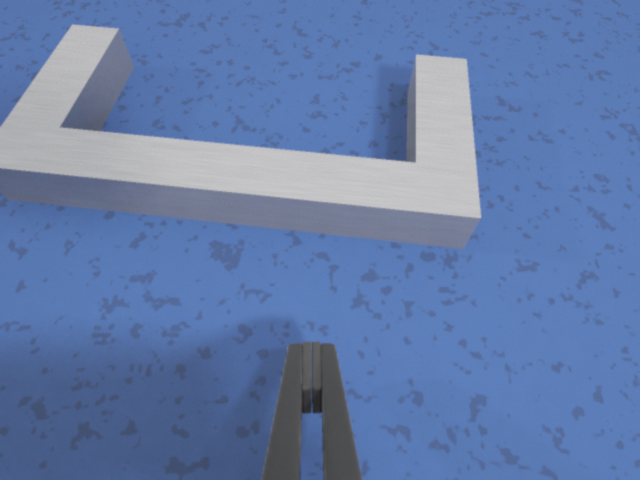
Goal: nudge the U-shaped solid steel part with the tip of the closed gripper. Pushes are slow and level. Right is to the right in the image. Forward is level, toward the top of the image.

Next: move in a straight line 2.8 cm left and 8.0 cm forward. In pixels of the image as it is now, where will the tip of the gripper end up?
[237, 140]

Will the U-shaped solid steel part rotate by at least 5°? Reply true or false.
false

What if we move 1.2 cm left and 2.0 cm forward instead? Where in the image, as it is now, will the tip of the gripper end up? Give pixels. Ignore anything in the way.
[270, 286]

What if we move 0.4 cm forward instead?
[311, 340]
